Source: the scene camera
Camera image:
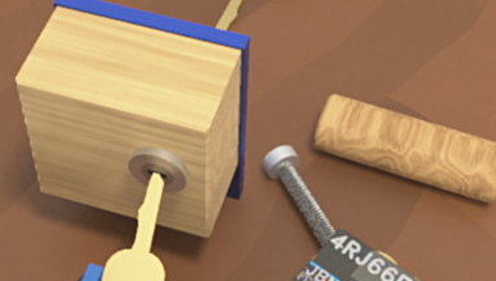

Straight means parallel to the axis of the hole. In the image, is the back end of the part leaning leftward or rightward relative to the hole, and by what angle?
Rightward, 11°
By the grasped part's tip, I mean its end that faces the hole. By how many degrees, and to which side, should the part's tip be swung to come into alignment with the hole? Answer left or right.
11 degrees, right
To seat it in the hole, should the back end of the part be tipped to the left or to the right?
left
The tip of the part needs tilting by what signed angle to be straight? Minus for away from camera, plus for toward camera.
-17°
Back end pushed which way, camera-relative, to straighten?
Toward the camera.
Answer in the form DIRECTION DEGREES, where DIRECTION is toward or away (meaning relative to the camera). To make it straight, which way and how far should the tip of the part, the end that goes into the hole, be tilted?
away 17
